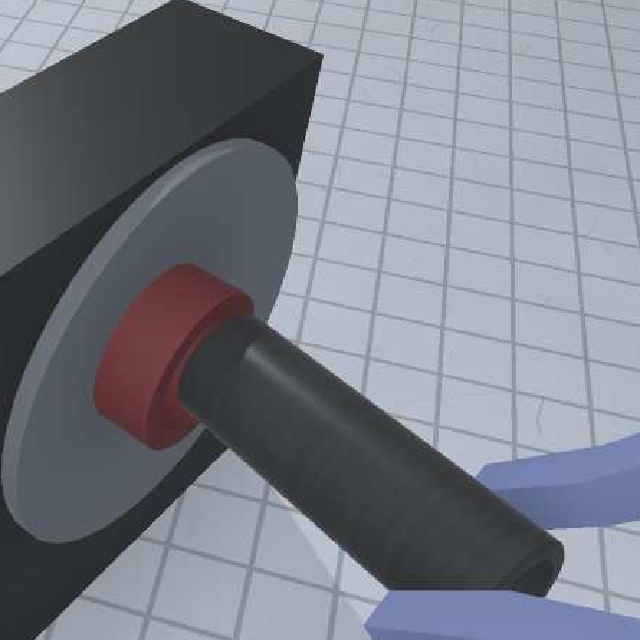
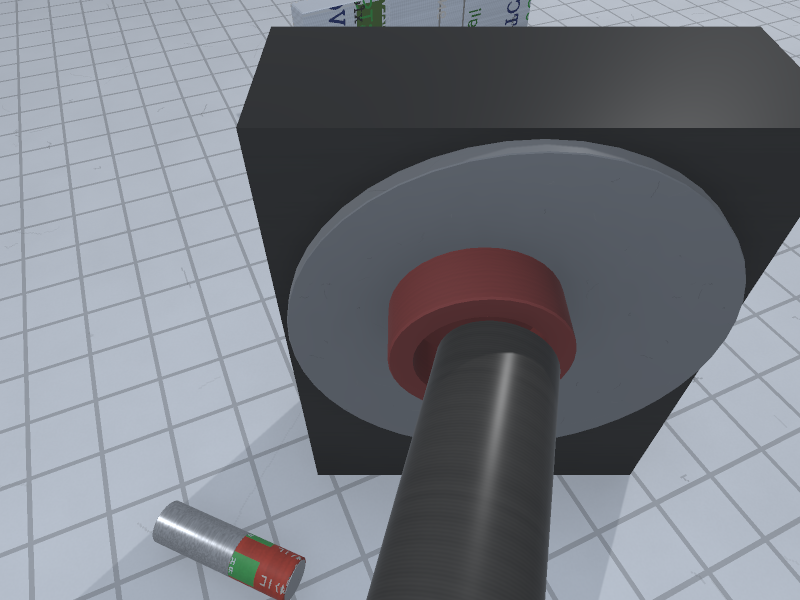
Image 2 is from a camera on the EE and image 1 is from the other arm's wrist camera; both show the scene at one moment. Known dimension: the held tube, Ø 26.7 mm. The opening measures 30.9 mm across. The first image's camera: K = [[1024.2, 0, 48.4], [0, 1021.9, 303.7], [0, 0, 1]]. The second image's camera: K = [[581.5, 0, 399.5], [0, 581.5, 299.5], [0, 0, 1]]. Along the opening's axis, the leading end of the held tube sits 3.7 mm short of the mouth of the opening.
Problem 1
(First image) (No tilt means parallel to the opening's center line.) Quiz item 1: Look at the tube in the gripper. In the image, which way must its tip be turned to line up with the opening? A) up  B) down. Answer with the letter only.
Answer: B

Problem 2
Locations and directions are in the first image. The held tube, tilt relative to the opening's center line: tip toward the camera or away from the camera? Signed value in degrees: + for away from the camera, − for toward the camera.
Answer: 13.8
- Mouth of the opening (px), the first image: (201, 373)
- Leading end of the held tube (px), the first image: (223, 365)
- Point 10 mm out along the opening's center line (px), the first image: (237, 395)
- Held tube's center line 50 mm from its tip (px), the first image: (393, 503)
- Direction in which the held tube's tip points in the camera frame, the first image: [-0.55, -0.50, 0.67]
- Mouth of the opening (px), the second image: (481, 361)
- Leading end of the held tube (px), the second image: (496, 366)
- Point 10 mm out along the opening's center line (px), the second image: (485, 399)
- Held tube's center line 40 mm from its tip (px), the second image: (466, 540)
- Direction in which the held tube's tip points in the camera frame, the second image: [0.25, -0.65, 0.72]
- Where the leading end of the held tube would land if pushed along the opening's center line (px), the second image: (494, 352)
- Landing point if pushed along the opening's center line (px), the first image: (210, 357)
